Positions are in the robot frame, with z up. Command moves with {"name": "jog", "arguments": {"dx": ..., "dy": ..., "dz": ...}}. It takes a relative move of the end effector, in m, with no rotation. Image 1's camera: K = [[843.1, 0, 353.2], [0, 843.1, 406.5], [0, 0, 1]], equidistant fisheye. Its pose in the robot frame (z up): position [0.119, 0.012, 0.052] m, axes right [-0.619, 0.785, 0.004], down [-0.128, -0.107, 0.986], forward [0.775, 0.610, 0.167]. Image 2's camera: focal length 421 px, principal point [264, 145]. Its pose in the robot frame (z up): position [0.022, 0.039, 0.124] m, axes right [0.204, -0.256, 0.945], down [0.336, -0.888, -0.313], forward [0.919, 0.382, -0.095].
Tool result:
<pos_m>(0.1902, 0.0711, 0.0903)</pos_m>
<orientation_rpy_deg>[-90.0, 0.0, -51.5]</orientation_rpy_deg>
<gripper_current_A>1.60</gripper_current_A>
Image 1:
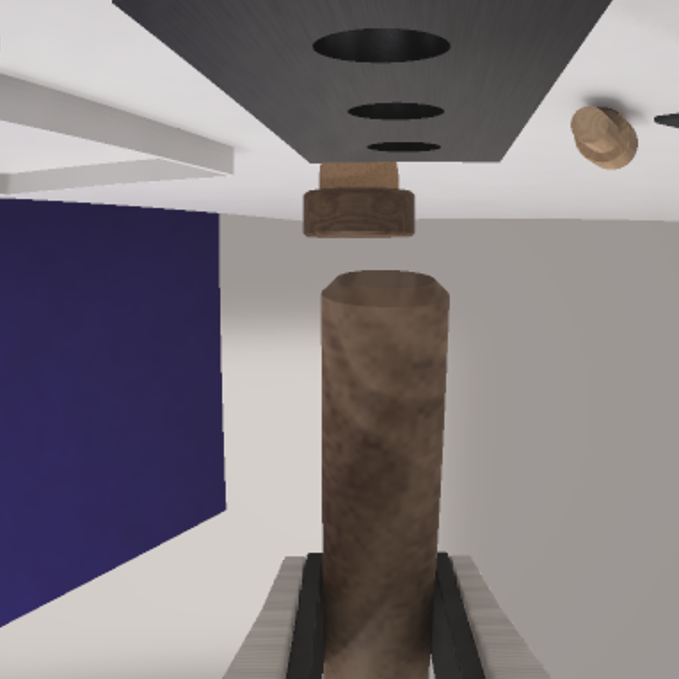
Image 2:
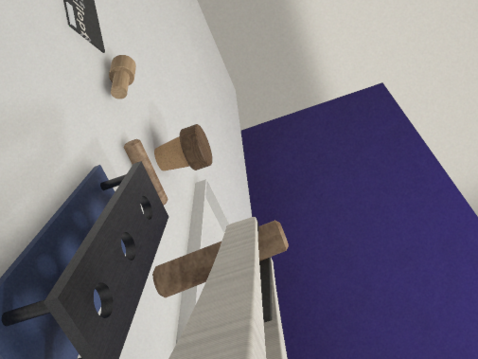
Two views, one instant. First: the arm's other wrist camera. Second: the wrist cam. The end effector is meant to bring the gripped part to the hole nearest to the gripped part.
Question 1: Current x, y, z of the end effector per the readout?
(0.1902, 0.0711, 0.0903)

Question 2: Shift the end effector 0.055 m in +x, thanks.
{"name": "jog", "arguments": {"dx": 0.0550, "dy": 0.0000, "dz": 0.0000}}

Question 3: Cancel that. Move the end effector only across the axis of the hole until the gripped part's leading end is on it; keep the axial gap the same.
{"name": "jog", "arguments": {"dx": 0.0003, "dy": -0.0001, "dz": 0.0000}}
